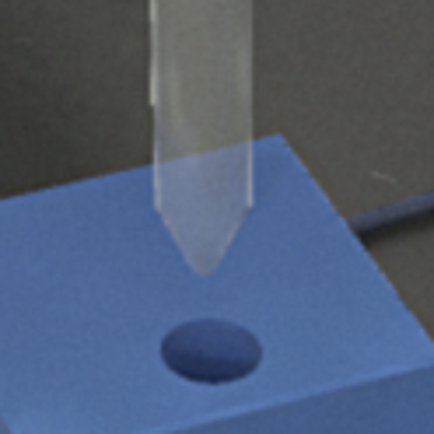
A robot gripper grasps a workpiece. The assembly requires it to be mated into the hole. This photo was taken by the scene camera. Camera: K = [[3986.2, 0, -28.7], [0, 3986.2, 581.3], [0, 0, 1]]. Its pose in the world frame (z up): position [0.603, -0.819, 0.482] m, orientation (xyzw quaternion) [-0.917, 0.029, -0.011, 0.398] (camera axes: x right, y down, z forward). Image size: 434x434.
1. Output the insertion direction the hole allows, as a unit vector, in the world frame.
[0.00, 0.00, -1.00]

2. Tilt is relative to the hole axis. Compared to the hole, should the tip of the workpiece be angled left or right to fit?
Left.

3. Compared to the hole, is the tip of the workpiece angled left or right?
Right.

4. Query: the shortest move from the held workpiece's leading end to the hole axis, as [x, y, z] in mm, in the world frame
[0.8, -9.4, 0.0]

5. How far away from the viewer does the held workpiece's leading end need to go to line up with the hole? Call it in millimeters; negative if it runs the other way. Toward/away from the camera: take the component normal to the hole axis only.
-9.2

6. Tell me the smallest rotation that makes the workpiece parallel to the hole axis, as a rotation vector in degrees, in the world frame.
[-1, 3, 0]
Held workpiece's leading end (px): (203, 267)
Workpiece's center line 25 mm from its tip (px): (202, 151)
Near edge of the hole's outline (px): (209, 384)
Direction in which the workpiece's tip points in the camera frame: [0.05, 0.72, 0.69]
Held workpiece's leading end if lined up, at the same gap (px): (213, 301)
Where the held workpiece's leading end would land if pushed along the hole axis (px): (201, 316)
